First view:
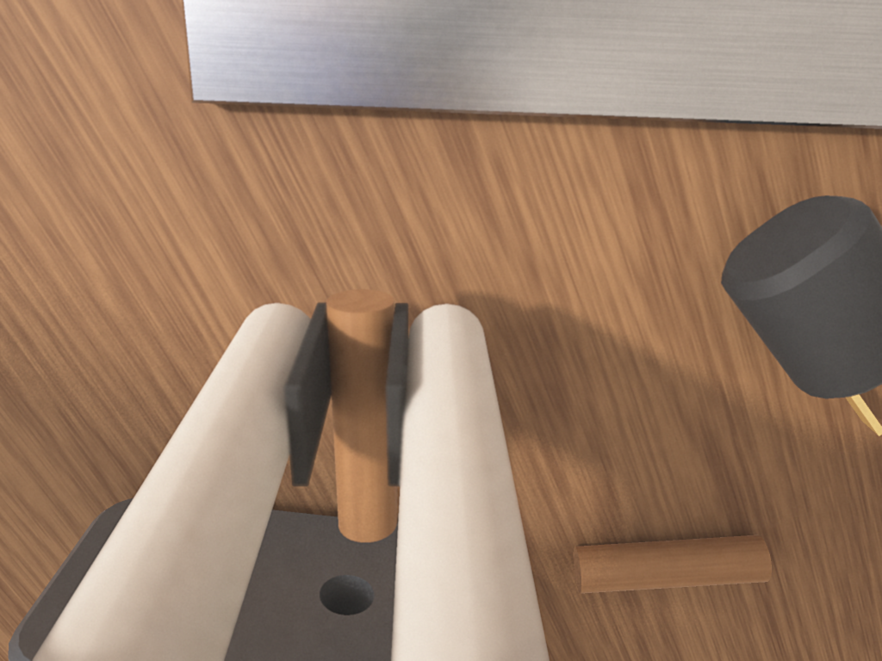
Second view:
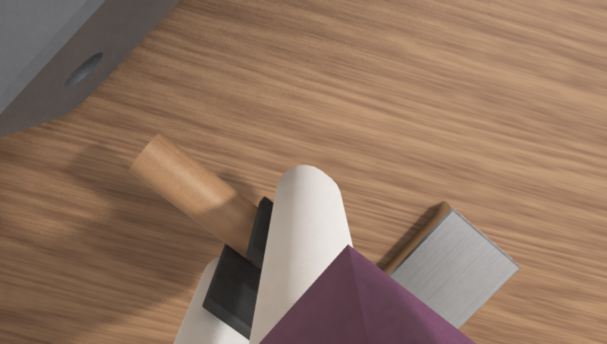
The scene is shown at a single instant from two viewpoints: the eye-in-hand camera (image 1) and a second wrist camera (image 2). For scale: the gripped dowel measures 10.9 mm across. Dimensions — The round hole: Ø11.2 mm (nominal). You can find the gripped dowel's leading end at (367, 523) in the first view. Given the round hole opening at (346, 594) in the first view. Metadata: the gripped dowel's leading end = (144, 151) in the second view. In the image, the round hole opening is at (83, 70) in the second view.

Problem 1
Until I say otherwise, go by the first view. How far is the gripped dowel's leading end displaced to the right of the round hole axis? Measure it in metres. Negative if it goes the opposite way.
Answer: +0.0024
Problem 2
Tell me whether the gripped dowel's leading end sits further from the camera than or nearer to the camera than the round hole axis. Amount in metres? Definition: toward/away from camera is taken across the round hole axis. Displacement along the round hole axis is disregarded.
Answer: 0.0041 m nearer
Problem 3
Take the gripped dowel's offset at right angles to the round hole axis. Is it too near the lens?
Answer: Yes
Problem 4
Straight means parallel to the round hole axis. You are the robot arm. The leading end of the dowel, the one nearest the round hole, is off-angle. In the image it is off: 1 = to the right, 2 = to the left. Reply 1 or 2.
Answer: 1
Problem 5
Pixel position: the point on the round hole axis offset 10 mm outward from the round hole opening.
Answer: (351, 555)
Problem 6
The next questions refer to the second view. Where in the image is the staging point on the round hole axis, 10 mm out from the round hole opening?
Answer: (118, 103)
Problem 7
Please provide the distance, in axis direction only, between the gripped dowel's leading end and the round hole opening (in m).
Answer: 0.0216
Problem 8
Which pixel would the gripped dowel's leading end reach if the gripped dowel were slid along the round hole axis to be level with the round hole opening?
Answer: (68, 79)
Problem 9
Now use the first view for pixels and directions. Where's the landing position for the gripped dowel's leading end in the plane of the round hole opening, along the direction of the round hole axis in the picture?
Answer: (357, 610)
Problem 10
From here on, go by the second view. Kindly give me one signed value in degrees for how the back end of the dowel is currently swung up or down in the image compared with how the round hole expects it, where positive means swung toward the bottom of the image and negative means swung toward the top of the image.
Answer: -7°
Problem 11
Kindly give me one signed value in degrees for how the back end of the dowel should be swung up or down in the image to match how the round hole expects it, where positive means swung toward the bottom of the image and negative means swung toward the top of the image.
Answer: +7°
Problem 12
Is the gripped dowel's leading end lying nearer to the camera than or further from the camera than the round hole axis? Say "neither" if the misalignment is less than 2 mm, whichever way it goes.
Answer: Nearer
